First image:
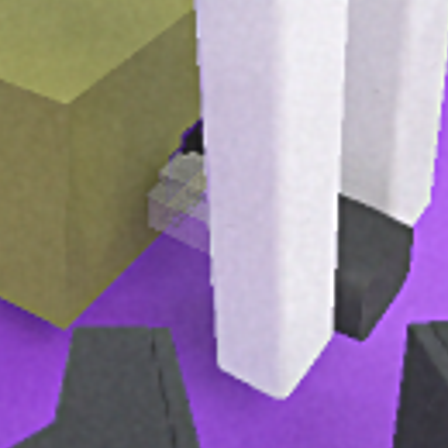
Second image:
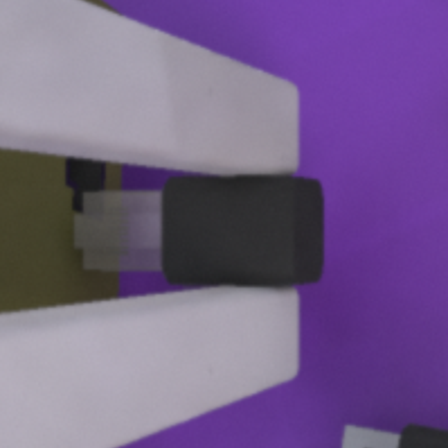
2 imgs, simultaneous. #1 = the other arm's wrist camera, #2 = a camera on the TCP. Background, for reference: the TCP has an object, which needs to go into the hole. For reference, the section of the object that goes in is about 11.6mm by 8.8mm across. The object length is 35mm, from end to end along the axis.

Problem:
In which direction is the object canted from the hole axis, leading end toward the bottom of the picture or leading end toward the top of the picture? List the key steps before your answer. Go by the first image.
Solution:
Leading end at [169, 187]
30 mm back along its center line: [350, 268]
If it were straight, that would be at [357, 263]
The difference has a component of 6.4 px toward the bottom of the picture
At about 7.26 px/mm, that's 6.4 / 7.26 = 0.9 mm
Its back end leans asin(0.9 / 30) = 2° that way, so its leading end points toward the top of the picture
Answer: up
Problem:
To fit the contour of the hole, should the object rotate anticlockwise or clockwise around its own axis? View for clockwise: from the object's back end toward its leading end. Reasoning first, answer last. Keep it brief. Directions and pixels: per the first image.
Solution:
Across its leading end, its midline runs from [147, 210] to [190, 165]
Matched to the hole, that would run from [147, 205] to [190, 170]
So it's rolled about 10° anticlockwise
Answer: clockwise
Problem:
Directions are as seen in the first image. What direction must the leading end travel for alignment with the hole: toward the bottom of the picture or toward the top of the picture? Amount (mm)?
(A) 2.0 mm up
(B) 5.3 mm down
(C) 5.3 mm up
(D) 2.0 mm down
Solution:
C
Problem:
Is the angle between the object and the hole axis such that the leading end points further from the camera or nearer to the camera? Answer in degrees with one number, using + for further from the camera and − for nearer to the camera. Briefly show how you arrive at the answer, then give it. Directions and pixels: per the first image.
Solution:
If it were straight, the object would be seen about 68° from end-on
It's seen about 64° from end-on
Its back end leans 68 - 64 = 4° nearer to the camera, so its leading end points further from the camera
Answer: +4
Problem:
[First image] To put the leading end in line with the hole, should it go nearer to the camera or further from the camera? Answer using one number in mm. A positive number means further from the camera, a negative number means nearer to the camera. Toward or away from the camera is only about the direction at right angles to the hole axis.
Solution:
+8.3
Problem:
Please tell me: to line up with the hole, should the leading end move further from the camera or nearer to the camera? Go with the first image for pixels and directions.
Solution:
further
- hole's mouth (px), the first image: [190, 159]
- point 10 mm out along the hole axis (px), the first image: [246, 181]
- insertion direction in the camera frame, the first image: [-0.80, -0.31, 0.51]
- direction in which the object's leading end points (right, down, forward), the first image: [-0.75, -0.32, 0.57]
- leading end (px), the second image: [94, 230]
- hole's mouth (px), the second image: [89, 171]
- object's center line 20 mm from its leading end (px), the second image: [211, 230]
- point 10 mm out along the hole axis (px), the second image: [146, 165]
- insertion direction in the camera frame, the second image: [-0.95, 0.07, 0.30]
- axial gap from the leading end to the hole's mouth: 1.8 mm
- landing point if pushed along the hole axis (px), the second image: [83, 231]
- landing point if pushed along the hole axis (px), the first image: [159, 183]
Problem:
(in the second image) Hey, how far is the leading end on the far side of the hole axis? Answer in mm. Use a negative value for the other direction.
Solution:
-3.6
